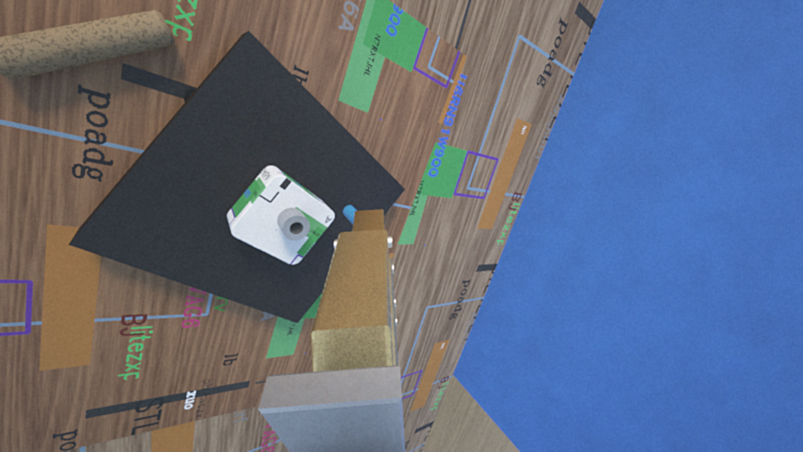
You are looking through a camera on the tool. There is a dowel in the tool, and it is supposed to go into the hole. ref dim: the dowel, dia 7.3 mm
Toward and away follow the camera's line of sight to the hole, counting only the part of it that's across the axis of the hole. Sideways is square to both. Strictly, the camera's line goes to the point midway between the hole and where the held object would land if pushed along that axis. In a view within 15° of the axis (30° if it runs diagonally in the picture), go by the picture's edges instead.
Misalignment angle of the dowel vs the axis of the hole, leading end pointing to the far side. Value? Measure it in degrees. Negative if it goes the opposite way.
-6
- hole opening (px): (296, 228)
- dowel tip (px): (348, 210)
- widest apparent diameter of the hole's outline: 14 px
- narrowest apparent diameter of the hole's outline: 12 px
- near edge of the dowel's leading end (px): (345, 206)
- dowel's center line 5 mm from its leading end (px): (352, 214)
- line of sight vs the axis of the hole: 29 deg
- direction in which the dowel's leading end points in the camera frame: [-0.54, -0.50, 0.68]
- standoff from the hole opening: 2.7 mm
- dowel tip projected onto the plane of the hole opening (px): (346, 209)
